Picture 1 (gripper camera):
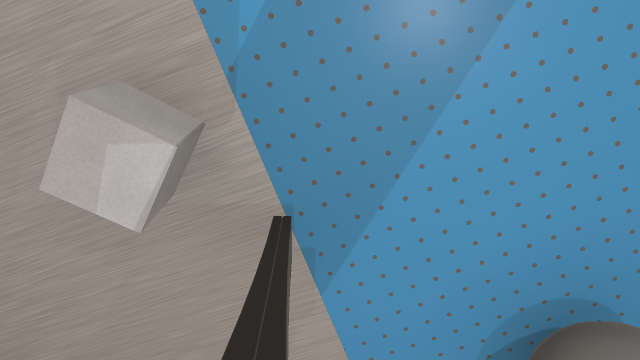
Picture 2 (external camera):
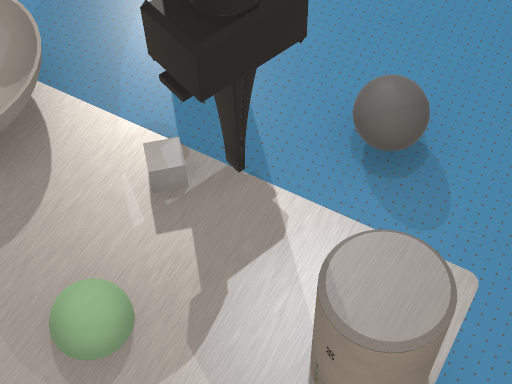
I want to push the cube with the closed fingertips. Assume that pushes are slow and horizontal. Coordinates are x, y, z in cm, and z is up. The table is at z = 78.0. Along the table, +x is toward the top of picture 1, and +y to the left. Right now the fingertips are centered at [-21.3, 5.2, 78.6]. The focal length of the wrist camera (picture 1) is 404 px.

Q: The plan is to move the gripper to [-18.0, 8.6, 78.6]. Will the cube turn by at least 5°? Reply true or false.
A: true

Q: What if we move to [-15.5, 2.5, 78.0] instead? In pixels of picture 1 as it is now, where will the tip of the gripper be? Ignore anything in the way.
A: [371, 44]

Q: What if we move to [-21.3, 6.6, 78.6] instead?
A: [241, 235]

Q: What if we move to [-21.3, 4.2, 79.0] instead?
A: [313, 241]
